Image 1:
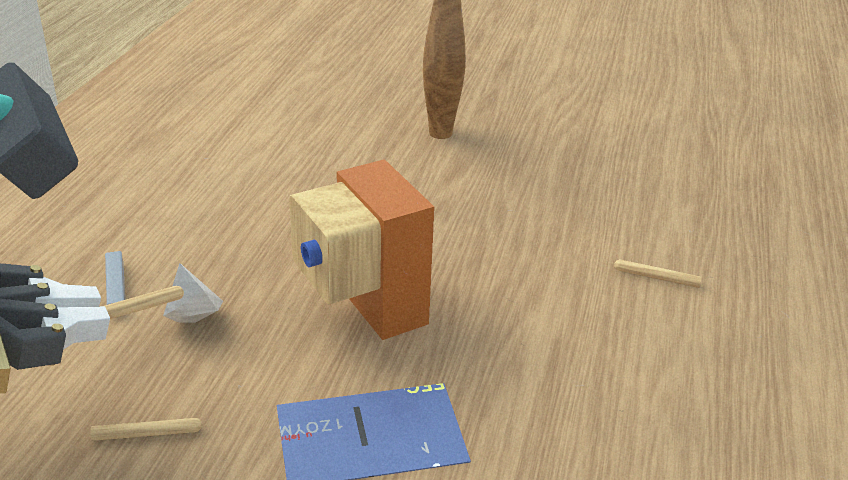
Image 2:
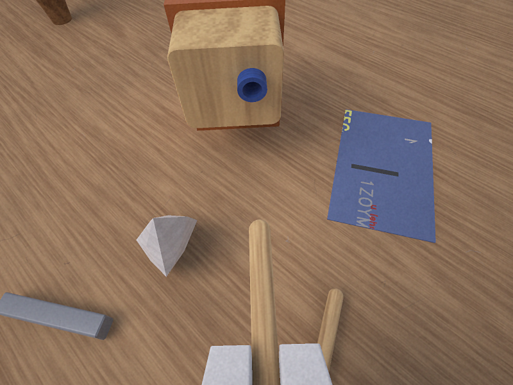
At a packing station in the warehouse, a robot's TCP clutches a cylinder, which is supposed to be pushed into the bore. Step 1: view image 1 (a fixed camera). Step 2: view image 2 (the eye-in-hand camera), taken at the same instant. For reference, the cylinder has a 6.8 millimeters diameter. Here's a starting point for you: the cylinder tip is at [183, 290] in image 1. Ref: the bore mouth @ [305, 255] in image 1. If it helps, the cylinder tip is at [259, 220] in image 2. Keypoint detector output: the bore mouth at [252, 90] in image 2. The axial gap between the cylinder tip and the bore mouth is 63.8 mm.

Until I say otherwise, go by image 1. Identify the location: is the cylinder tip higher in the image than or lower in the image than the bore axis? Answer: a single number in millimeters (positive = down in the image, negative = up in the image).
0.0
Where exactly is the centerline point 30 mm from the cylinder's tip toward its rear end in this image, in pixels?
[120, 308]
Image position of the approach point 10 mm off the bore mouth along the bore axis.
[287, 260]
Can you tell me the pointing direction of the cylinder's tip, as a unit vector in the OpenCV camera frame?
[0.87, -0.25, 0.42]
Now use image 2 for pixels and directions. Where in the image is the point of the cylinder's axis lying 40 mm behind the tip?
[265, 361]
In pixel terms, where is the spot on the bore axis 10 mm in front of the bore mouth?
[253, 106]
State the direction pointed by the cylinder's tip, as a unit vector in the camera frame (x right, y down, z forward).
[-0.03, -0.84, 0.54]
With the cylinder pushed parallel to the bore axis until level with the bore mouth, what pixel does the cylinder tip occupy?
[252, 90]
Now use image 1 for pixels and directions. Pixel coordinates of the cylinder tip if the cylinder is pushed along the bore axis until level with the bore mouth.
[305, 255]
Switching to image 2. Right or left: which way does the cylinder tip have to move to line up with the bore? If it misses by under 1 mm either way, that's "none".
none
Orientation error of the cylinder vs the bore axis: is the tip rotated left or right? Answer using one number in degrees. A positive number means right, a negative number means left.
0
